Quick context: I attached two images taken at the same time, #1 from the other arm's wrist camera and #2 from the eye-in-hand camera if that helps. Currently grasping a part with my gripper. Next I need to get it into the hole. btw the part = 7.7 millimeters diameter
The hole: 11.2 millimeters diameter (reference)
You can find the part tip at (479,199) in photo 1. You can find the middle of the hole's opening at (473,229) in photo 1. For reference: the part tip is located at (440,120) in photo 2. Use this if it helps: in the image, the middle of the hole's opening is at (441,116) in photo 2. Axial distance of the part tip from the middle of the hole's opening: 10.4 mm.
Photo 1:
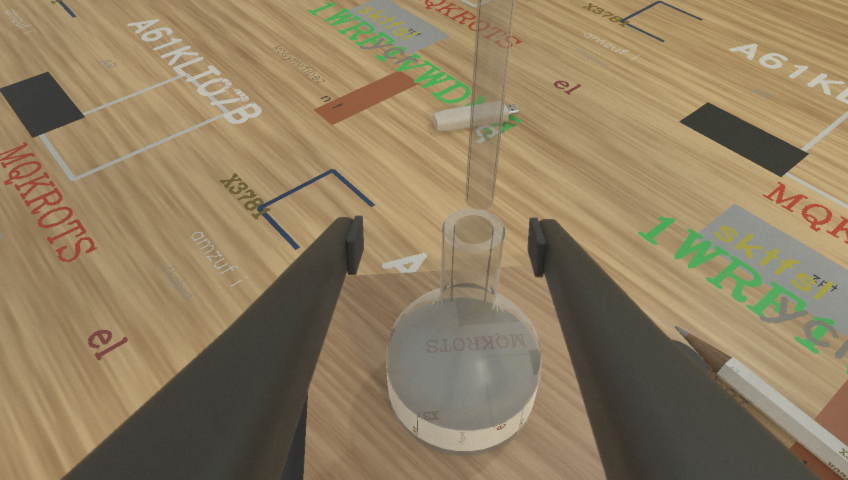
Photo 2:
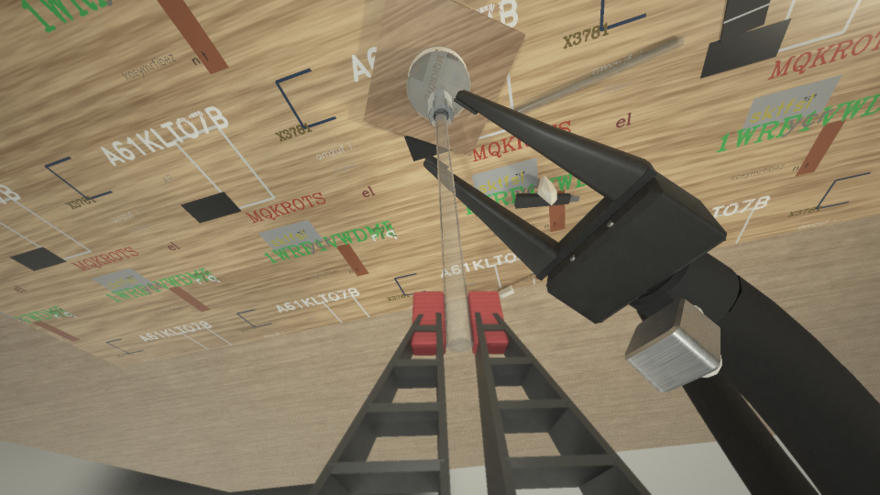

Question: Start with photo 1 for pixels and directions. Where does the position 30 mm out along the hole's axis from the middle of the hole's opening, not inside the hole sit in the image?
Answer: (480,144)

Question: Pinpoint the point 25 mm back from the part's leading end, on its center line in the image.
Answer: (486,123)

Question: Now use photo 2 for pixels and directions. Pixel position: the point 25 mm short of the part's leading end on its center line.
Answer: (442,135)

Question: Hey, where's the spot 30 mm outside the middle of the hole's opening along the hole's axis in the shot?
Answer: (442,134)

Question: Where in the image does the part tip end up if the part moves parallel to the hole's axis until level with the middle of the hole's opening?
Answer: (440,114)

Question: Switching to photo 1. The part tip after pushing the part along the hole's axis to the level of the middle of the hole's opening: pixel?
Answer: (477,226)

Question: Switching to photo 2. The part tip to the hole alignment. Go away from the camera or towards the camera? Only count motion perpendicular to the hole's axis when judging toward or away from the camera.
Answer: away

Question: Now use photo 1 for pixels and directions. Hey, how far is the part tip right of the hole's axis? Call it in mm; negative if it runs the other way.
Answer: 1

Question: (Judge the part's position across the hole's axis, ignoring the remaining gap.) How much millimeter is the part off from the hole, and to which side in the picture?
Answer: 1 mm to the right
